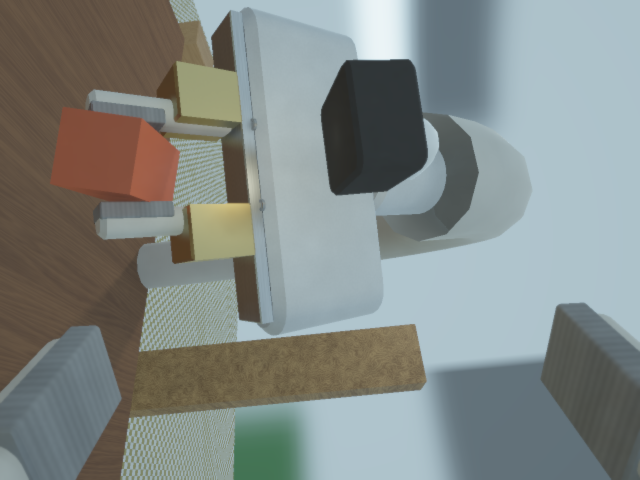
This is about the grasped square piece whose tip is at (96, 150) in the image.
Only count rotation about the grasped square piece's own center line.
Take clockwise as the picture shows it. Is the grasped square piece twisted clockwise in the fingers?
Yes
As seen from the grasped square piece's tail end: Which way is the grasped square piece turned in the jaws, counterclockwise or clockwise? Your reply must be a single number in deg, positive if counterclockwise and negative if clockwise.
14
